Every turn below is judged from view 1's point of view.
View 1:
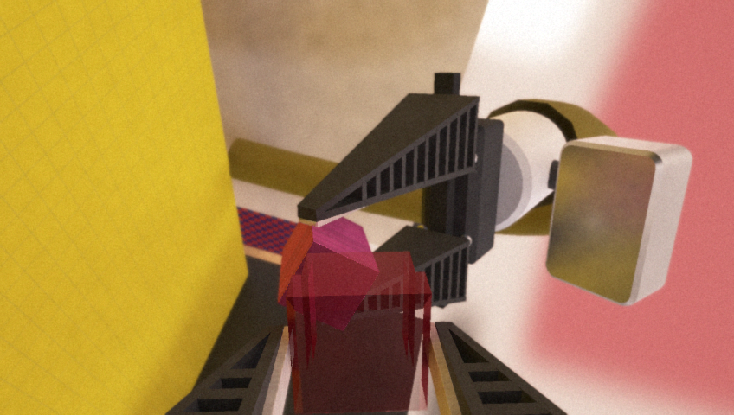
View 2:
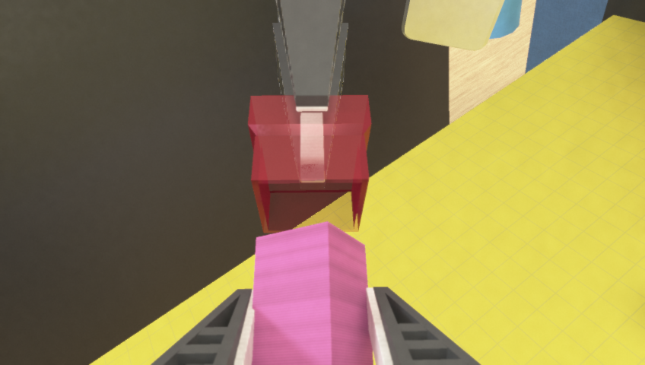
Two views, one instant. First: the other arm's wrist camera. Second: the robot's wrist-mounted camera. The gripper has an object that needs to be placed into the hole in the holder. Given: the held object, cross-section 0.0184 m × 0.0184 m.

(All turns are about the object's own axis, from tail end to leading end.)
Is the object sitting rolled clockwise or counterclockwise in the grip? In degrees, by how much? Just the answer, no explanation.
31° clockwise
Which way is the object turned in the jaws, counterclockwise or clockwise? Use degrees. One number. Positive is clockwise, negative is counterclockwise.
31
